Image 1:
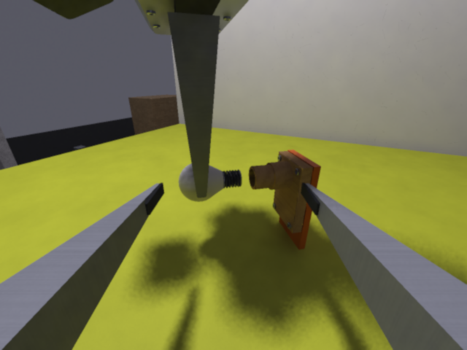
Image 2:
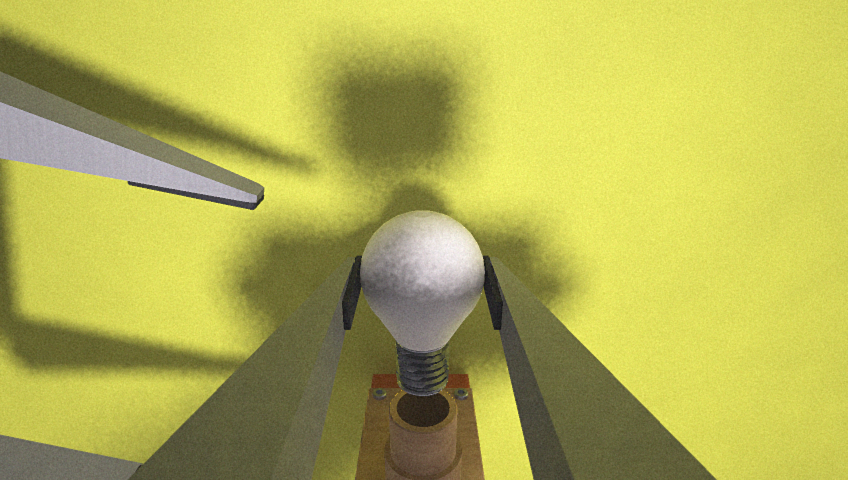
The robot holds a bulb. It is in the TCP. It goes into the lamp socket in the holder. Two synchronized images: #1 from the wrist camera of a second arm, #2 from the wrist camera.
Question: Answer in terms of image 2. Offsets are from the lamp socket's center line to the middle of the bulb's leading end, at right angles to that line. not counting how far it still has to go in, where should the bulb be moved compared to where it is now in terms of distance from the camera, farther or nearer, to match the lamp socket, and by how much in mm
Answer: farther, 1.1 mm
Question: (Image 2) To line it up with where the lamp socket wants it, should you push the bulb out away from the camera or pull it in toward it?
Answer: Push out
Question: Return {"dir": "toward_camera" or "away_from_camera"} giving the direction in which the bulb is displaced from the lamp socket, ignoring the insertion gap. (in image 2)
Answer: {"dir": "toward_camera"}
